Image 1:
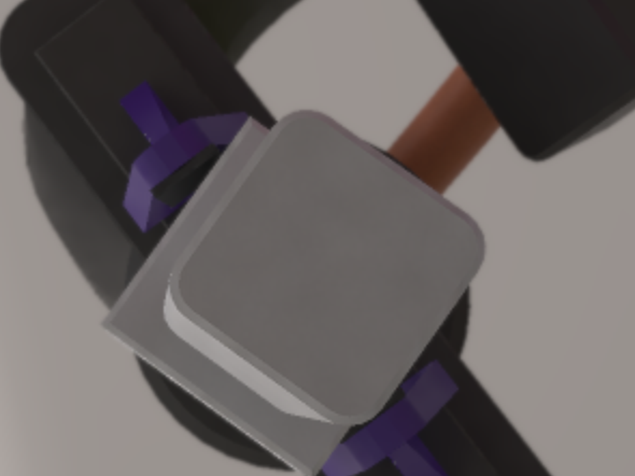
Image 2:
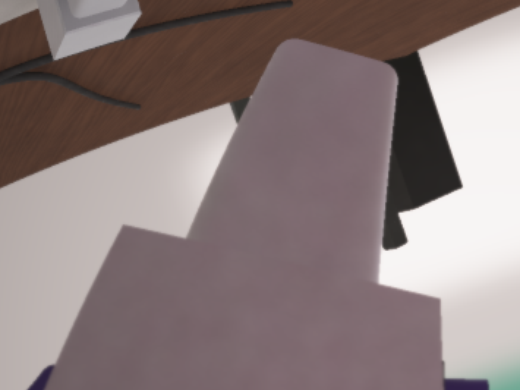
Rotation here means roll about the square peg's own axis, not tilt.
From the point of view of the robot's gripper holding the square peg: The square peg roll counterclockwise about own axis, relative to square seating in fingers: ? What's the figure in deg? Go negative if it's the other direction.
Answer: -17
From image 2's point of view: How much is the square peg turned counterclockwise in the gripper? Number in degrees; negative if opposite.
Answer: -17
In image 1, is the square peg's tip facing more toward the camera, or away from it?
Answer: toward
